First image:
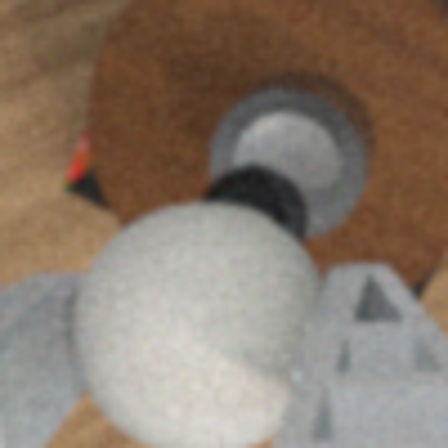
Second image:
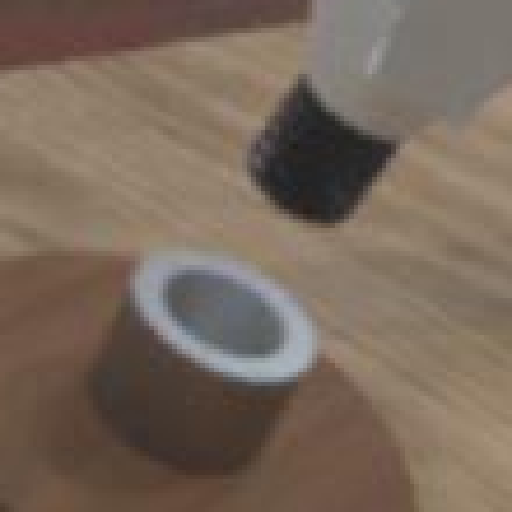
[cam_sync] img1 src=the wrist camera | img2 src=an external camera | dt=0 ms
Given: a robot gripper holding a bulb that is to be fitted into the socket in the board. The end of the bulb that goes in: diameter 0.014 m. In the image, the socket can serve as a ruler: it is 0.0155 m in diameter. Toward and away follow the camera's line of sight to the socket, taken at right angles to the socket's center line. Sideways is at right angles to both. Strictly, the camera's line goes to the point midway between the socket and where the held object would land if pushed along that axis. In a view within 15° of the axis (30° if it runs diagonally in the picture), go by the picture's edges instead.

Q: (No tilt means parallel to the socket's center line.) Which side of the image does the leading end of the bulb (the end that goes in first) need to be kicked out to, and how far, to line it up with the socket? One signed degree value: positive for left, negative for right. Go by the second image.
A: -7°

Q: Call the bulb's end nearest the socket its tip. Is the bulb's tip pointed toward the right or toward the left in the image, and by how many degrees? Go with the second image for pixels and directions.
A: Toward the left, 7°
